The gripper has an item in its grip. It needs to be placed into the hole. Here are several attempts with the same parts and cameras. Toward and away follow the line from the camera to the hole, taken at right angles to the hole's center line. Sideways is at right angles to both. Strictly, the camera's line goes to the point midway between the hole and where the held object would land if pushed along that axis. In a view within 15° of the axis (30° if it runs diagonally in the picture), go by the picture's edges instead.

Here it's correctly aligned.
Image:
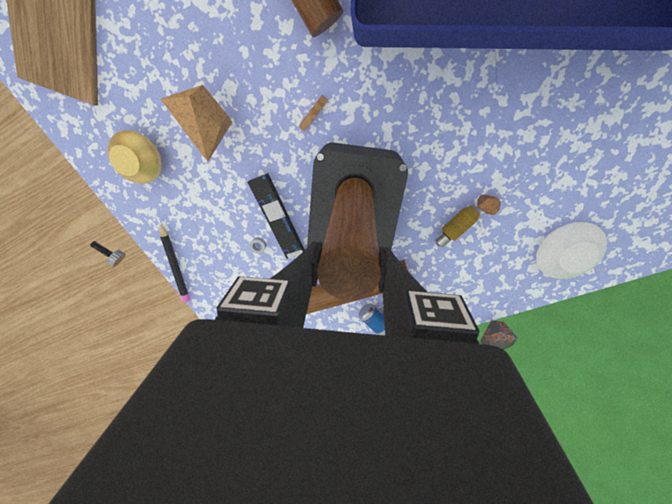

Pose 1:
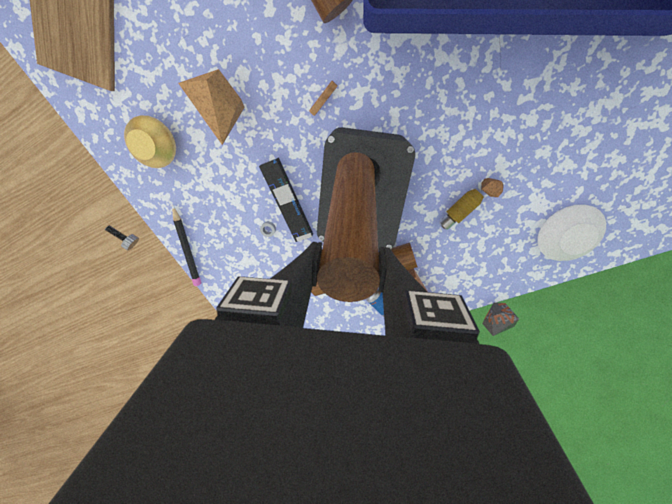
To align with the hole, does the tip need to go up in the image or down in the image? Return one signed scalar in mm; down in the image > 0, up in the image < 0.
+9.6
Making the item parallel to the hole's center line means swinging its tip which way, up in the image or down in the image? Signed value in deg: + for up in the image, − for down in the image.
-11
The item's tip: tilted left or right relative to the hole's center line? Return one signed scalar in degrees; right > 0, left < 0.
0
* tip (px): (355, 170)
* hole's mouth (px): (363, 175)
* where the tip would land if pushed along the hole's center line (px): (356, 163)
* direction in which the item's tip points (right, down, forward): [0.08, -0.62, 0.78]
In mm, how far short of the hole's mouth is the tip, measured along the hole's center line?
Can't tell exactly when looking along the axis: probably 16 to 44 mm. A side view would help.

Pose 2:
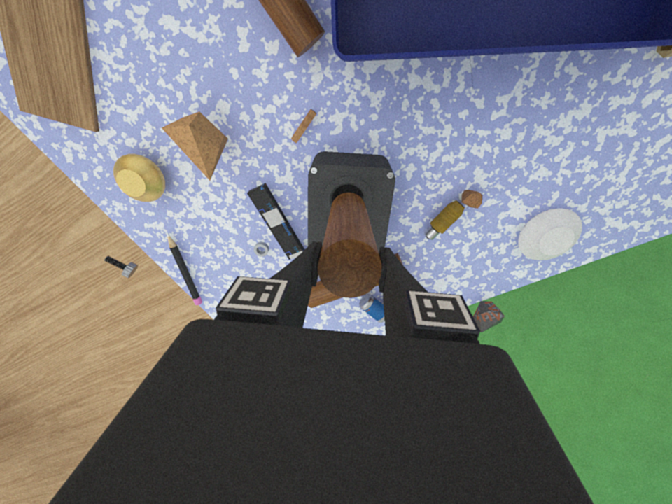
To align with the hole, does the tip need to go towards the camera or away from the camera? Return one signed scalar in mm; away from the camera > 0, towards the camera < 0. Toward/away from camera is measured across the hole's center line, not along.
+2.2
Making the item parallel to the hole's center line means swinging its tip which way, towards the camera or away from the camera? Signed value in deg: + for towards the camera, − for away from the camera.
+11
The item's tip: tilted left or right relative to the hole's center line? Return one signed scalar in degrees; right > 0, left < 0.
0
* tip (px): (348, 209)
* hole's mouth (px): (347, 200)
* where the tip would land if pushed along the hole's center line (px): (348, 198)
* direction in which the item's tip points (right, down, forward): [0.03, -0.35, 0.94]
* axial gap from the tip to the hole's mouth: 25.9 mm

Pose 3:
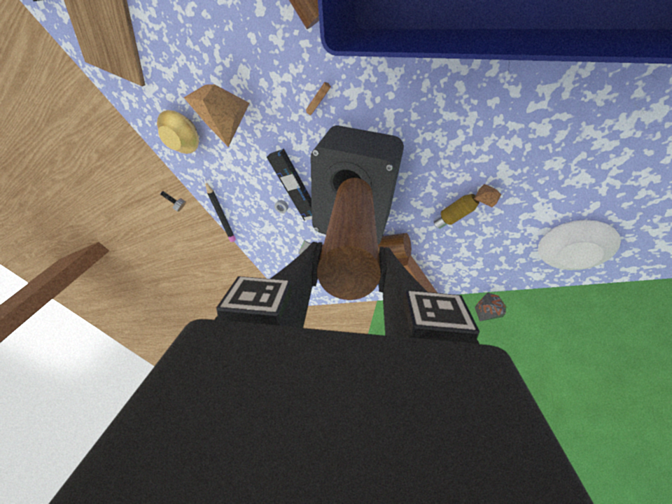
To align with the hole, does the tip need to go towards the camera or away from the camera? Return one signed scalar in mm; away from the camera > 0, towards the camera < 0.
+17.3
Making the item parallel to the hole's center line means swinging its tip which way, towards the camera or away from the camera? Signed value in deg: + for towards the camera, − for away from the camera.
+22
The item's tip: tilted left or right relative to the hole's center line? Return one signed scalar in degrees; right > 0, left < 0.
-5
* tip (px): (354, 195)
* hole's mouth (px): (347, 185)
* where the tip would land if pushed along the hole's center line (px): (364, 175)
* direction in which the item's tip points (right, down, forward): [0.08, -0.46, 0.89]
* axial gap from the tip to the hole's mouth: 31.4 mm

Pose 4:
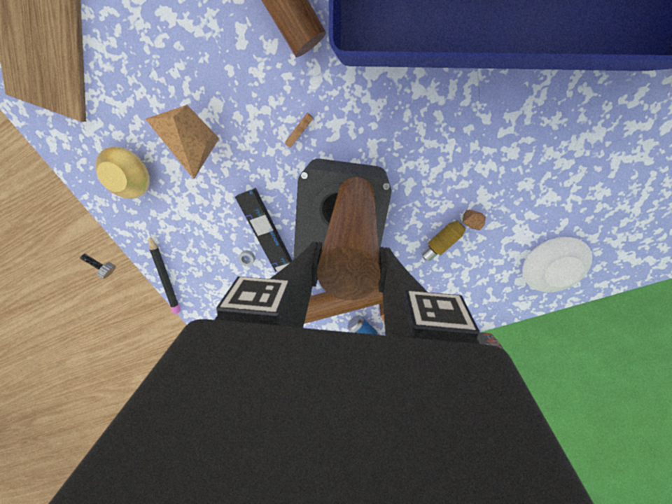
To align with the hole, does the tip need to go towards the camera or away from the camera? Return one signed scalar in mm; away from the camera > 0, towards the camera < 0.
+15.9
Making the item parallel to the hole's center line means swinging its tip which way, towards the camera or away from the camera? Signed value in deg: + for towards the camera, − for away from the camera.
0
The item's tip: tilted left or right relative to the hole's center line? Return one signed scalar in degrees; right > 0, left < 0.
+1
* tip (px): (356, 194)
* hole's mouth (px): (339, 210)
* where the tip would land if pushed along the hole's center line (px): (356, 194)
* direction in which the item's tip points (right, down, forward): [0.09, -0.46, 0.88]
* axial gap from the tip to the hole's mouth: 0.9 mm

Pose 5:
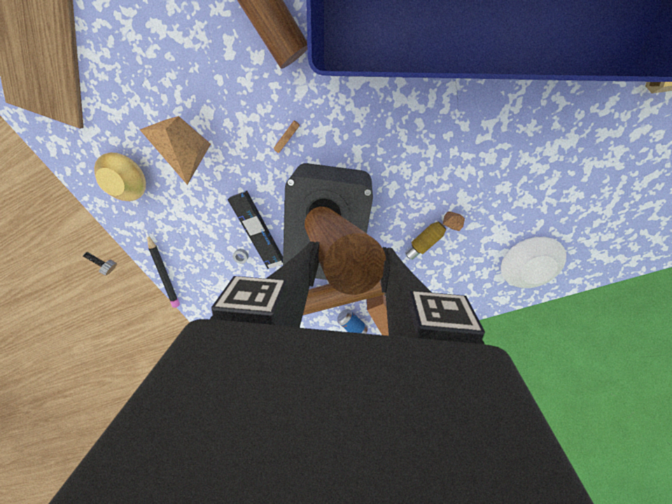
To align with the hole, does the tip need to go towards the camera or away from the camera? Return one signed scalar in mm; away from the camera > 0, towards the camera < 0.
0.0
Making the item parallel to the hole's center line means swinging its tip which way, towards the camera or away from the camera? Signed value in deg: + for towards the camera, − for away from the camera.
+19
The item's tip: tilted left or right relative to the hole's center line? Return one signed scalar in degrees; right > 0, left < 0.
-9
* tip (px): (321, 224)
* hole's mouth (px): (324, 215)
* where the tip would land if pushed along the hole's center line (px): (324, 215)
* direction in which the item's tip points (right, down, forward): [-0.17, -0.24, 0.96]
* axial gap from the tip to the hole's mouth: 19.2 mm

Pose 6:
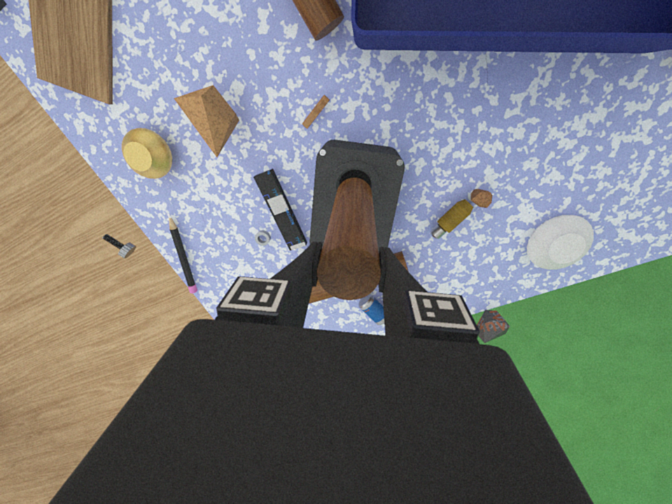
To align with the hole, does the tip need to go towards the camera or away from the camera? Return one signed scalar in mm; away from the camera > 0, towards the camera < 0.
-0.2
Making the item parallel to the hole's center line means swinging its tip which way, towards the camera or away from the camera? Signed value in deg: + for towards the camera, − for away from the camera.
0
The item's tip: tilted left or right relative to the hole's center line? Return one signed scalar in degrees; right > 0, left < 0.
0
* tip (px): (354, 195)
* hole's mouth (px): (354, 186)
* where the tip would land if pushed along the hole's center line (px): (354, 187)
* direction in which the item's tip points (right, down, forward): [0.07, -0.46, 0.89]
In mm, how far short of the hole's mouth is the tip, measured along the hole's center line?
Can't tell exactly from this far: probably 15 to 43 mm. A closer look would help.

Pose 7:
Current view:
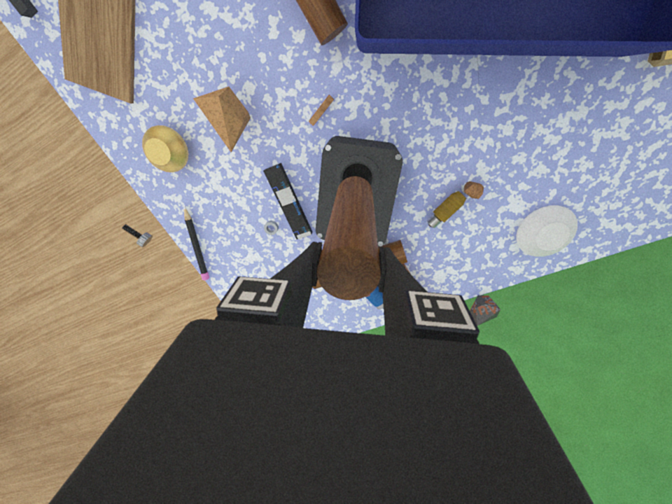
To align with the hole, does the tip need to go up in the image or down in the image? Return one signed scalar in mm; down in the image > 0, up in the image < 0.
+1.8
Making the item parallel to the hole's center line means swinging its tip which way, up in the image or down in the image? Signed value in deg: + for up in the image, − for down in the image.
0
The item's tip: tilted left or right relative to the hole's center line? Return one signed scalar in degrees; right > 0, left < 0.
0
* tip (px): (354, 194)
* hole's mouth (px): (357, 179)
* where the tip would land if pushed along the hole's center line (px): (356, 177)
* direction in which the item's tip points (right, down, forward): [0.08, -0.47, 0.88]
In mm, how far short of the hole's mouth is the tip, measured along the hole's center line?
Can't tell exactly when looking along the axis: probably 43 to 74 mm. A side view would help.
